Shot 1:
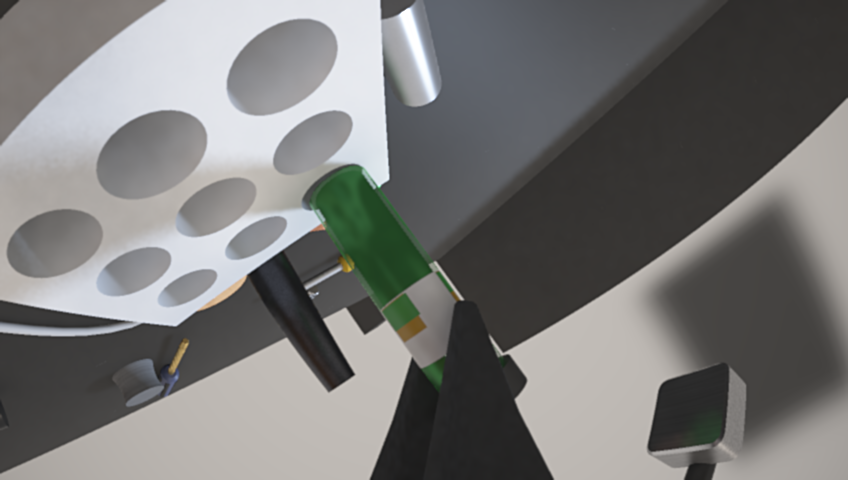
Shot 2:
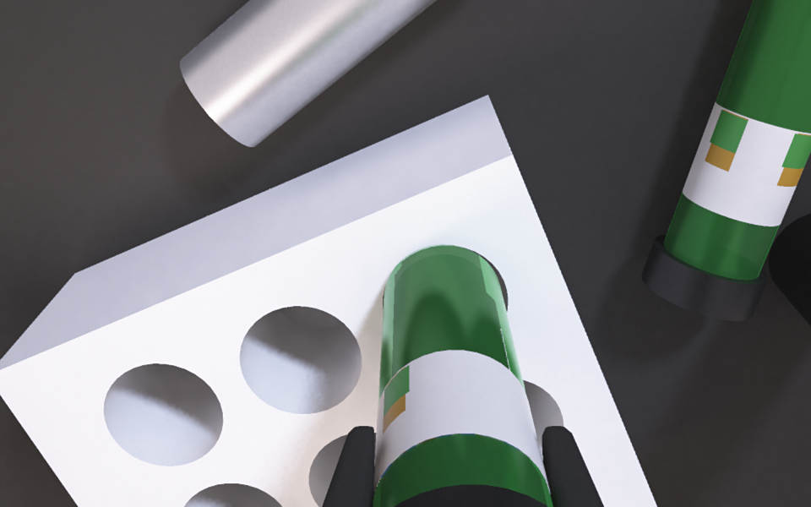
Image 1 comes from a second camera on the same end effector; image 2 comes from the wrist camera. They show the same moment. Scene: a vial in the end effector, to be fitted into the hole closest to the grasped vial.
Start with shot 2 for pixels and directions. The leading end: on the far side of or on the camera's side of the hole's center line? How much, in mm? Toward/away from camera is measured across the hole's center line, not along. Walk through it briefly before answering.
Shot 2: leading end at (442, 296), hole at (445, 303)
Shot 1: leading end at (336, 185), hole at (332, 188)
Let g be the gap along the axis, d the offset away from shot 2's camera, and s the offset to the right in shot 2
s ≈ -0.4 mm
In shot 2 it looks -1.3 mm out along the axis: 0.42 g + 0.91 d = -1.3
In shot 1 it looks 0.2 mm out along the axis: 0.91 g - 0.15 d + 0.37 s = 0.2
Solving: g = 0.1 mm, d = -1.5 mm
=> 1.5 mm to the camera's side
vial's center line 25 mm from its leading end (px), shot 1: (378, 246)
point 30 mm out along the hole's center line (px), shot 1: (383, 262)
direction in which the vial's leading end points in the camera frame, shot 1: [-0.58, -0.80, 0.17]
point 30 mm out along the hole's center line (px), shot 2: (453, 384)
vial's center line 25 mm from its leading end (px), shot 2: (448, 361)
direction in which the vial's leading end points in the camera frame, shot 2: [0.00, -0.37, 0.93]
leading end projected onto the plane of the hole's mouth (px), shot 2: (442, 296)
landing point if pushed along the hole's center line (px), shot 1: (336, 185)
